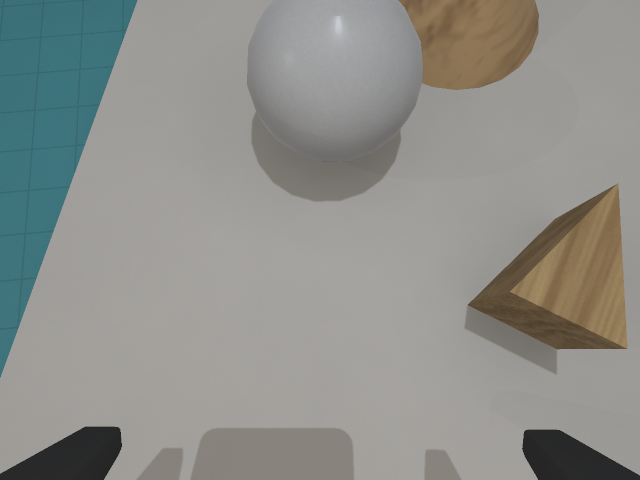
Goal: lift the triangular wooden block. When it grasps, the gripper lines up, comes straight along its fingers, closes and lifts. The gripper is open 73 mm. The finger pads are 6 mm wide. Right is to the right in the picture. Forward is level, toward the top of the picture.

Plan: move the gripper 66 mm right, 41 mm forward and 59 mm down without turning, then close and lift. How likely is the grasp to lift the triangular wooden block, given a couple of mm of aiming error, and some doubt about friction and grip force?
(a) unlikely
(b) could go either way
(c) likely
c

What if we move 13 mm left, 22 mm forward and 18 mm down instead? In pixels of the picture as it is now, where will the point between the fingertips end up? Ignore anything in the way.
(267, 322)

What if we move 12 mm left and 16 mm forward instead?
(256, 347)

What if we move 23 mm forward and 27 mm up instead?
(321, 297)

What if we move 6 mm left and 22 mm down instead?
(296, 420)

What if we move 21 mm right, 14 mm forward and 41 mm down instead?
(395, 355)

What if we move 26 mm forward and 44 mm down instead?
(321, 313)
